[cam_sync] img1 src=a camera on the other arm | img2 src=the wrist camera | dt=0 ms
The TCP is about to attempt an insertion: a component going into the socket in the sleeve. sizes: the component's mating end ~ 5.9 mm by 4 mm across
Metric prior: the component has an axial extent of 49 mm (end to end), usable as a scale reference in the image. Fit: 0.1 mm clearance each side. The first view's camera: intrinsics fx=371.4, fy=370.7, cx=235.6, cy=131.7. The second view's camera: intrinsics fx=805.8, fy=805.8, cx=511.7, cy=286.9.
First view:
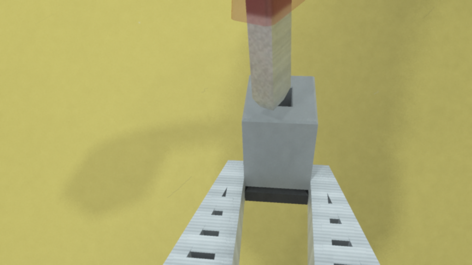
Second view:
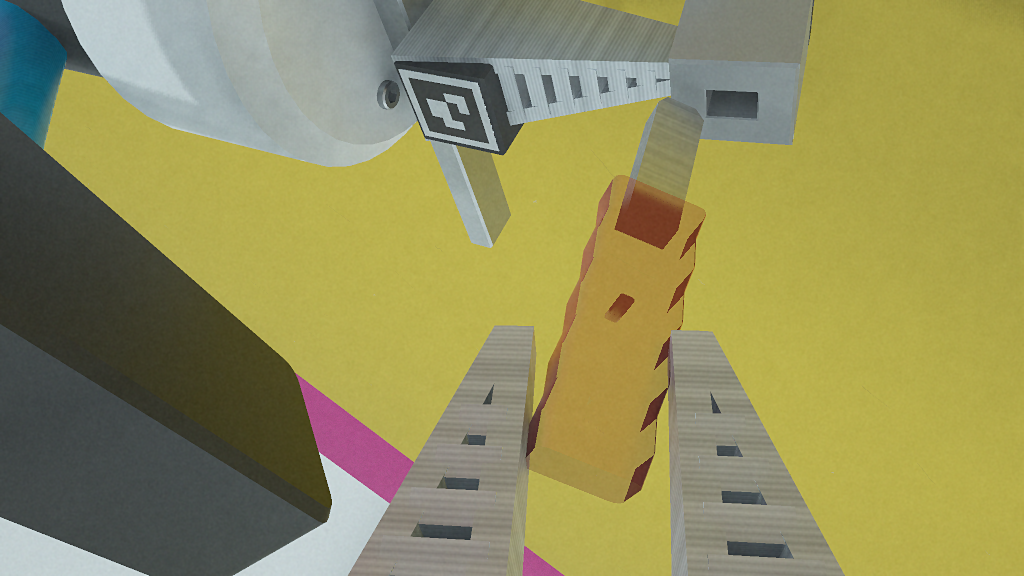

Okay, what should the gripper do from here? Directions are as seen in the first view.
Swing the component's back end 3° to the right, pivoting on its tip. Twist it 27° anticlockwise, as seen from its back end. Move the component 1 mm to the right and 6 mm away from the viewer. Then guide it straight in.

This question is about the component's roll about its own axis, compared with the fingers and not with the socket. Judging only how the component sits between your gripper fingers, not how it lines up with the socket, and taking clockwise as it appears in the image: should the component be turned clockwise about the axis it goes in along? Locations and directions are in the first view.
No
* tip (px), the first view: [272, 103]
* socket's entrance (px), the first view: [280, 95]
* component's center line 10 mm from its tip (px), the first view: [270, 49]
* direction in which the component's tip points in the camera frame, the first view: [0.09, 0.77, 0.64]
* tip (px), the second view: [677, 109]
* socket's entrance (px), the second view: [731, 105]
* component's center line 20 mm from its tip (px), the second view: [644, 233]
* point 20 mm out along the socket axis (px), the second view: [702, 233]
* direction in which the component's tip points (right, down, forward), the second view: [0.29, -0.79, 0.54]
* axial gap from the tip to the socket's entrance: 3 mm
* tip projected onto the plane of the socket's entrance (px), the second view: [681, 94]
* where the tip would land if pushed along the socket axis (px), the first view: [271, 115]

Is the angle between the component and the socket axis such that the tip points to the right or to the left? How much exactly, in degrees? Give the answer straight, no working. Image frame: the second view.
0°
